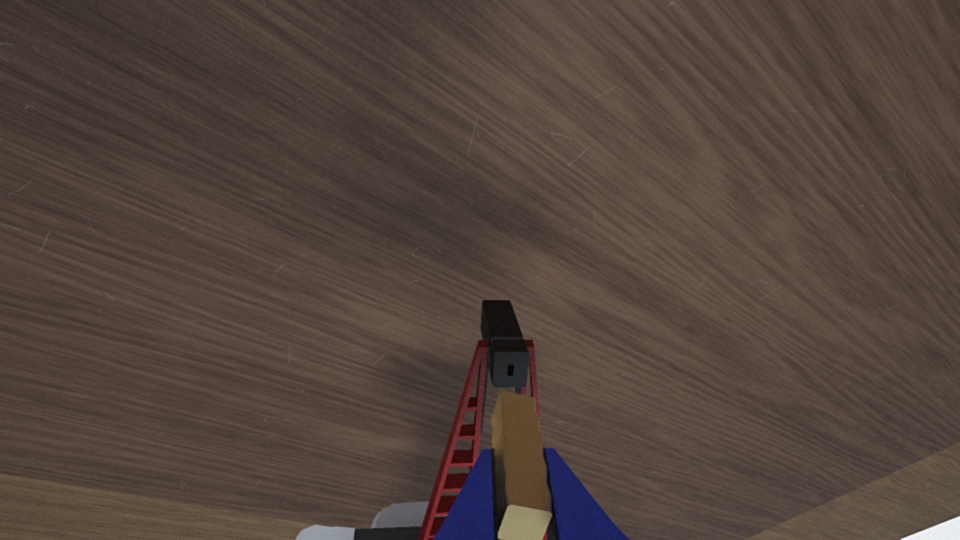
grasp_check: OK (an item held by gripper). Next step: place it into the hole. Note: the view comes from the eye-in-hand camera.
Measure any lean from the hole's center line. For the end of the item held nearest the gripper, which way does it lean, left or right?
left
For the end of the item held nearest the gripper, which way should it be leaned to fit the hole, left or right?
right
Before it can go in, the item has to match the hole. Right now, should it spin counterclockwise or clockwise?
counterclockwise
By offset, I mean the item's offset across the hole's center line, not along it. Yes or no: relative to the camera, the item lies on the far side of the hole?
Yes
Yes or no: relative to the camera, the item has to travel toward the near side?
Yes
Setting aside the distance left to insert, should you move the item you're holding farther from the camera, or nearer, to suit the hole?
Nearer
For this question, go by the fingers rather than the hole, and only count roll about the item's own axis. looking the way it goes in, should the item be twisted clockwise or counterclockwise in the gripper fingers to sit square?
counterclockwise
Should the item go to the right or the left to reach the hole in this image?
The right
